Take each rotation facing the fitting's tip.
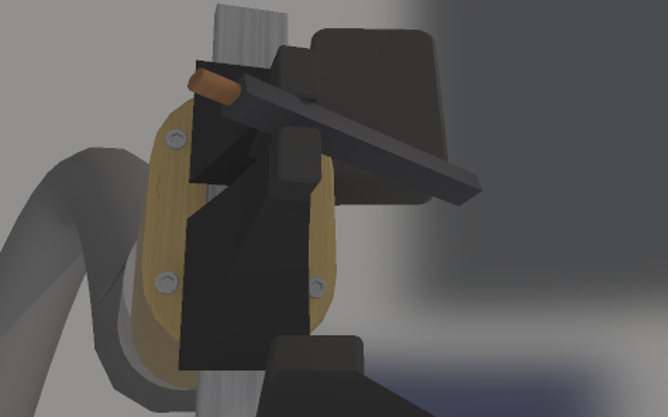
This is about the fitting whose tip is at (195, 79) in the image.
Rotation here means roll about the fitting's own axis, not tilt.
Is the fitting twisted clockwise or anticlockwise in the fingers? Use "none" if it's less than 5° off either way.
anticlockwise

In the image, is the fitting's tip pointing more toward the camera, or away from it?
toward
